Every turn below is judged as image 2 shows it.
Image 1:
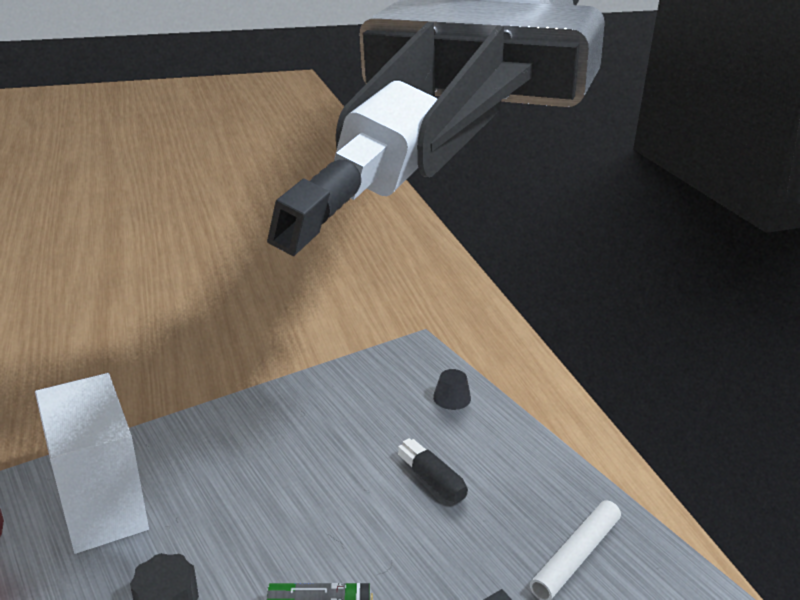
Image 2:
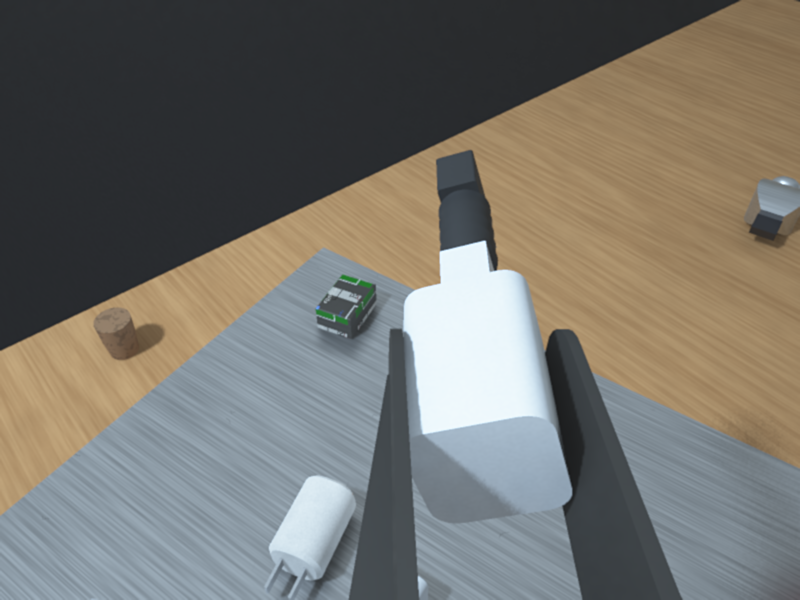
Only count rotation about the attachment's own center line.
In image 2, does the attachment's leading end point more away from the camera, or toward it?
Away
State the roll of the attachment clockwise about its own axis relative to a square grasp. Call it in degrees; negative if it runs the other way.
-19.6
